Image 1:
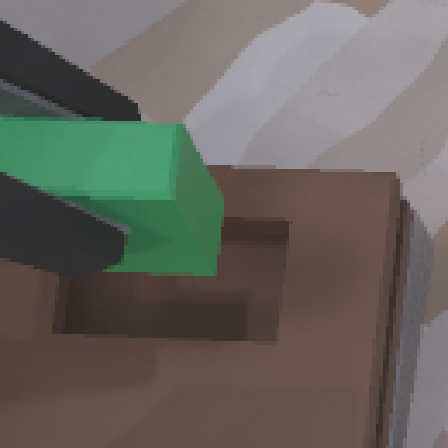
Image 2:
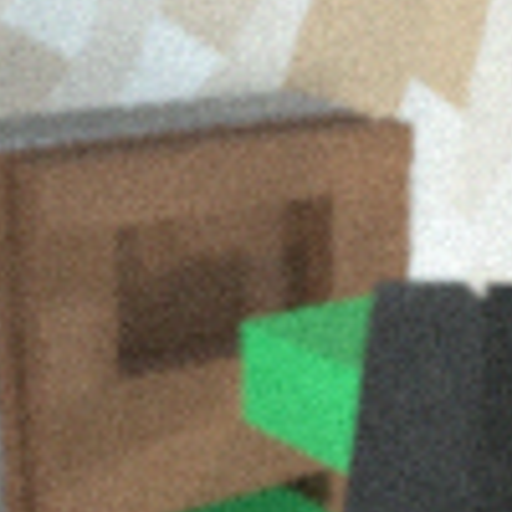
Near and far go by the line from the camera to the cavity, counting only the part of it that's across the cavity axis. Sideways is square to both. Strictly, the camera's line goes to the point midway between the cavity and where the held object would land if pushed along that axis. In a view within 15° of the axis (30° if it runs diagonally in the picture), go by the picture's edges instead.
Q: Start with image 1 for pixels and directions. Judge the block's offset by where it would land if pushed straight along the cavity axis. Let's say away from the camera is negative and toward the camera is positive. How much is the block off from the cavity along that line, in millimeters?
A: +2.1 mm
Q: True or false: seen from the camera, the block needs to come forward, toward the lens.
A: False
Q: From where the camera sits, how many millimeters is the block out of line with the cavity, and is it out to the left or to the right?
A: 1.8 mm, to the left
